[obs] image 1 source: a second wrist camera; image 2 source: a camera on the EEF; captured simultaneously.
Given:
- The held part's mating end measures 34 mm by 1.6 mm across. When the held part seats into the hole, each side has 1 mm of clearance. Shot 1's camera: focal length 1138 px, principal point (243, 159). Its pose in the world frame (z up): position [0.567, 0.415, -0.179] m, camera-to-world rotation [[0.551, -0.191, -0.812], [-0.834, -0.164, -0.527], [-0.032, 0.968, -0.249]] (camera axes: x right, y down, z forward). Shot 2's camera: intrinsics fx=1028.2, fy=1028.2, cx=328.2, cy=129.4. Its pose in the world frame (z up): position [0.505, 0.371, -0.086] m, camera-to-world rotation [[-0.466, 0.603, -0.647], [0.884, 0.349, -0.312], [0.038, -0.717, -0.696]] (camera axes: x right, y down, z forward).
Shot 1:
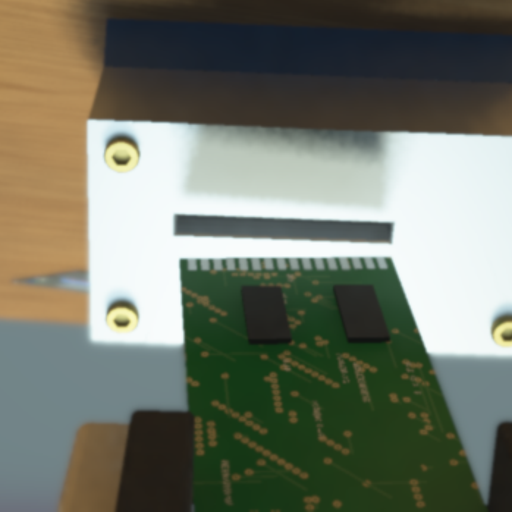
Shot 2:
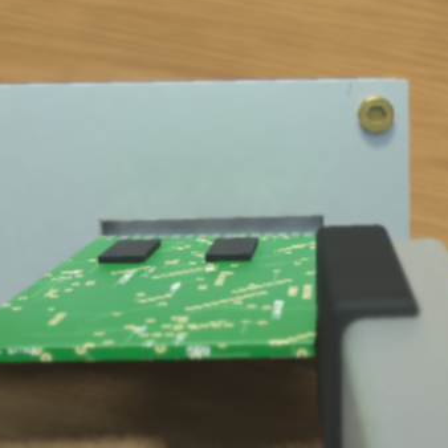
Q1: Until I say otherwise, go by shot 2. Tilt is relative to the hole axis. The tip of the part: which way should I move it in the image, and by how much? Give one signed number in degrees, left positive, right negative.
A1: 5°

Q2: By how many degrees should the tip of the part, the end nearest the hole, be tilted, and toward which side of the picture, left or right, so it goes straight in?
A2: 5° to the left

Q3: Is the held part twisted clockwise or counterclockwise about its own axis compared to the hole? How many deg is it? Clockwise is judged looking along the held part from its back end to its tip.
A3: 0 degrees

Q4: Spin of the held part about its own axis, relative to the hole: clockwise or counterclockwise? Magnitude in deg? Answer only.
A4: 0 degrees

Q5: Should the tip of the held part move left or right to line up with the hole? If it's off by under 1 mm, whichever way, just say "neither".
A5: neither

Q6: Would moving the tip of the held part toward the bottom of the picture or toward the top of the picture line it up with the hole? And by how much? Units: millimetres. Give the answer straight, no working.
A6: 0 mm

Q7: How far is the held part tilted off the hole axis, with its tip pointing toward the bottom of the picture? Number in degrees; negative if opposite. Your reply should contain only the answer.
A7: 0
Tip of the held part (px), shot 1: (285, 260)
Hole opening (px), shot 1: (283, 228)
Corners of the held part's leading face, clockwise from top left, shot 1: (178, 256), (391, 255), (390, 263), (178, 265)
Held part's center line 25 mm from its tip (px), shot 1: (306, 354)
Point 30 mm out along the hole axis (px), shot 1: (290, 333)
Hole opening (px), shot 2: (213, 229)
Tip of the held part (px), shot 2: (211, 239)
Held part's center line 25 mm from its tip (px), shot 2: (188, 270)
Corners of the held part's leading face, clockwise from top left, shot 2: (100, 235), (321, 232), (322, 242), (100, 246)
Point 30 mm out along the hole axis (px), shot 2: (205, 264)
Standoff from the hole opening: 10 mm
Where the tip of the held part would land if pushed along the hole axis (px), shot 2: (213, 229)
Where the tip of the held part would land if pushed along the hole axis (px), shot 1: (283, 229)
